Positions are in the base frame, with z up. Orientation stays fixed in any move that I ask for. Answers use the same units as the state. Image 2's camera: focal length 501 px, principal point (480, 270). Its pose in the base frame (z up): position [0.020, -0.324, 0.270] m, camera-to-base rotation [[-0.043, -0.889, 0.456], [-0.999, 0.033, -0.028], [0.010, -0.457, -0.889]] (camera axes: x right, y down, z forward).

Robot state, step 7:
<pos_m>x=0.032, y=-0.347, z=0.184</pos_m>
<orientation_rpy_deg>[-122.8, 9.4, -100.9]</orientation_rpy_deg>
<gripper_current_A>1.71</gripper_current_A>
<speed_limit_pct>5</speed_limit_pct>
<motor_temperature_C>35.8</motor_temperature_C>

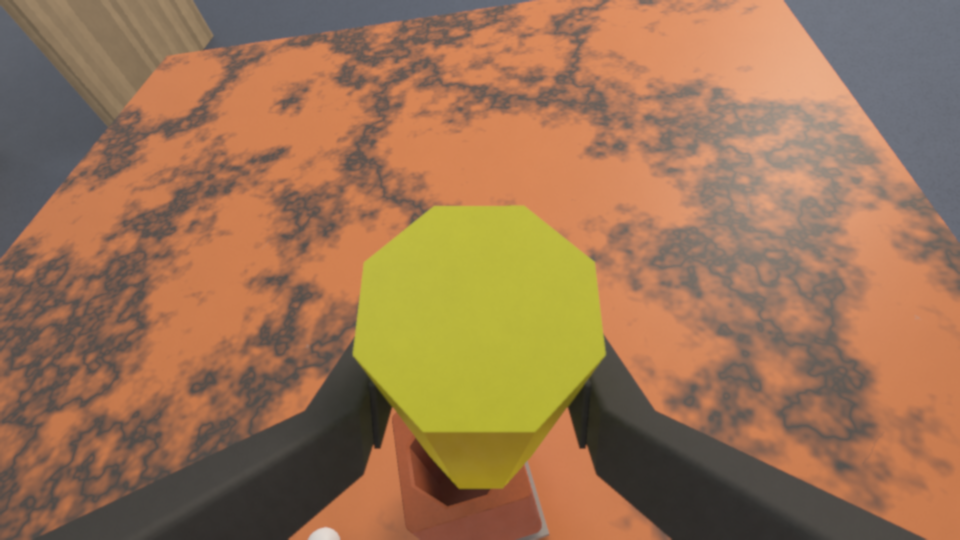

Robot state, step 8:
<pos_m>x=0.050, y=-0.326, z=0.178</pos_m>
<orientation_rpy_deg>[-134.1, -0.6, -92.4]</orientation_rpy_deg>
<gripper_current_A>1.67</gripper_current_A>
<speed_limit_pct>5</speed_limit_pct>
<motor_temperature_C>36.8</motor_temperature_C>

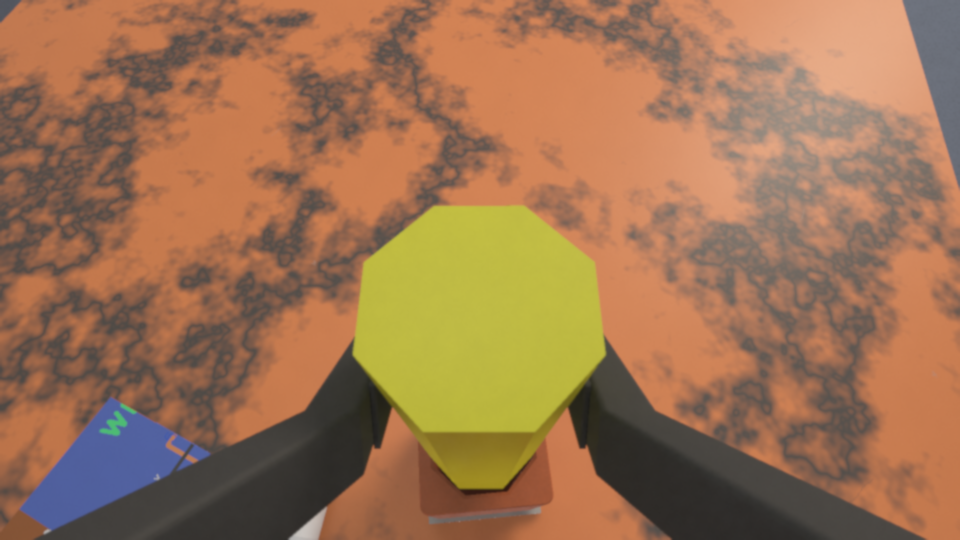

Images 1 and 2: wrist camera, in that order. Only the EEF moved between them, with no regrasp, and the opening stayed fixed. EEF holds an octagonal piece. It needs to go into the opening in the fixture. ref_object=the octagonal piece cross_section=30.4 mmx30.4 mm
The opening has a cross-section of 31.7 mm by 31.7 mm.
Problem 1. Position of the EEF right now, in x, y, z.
x=0.050, y=-0.326, z=0.178
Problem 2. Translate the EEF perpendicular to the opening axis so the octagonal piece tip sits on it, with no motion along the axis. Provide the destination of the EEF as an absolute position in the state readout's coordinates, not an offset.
x=0.050, y=-0.326, z=0.178
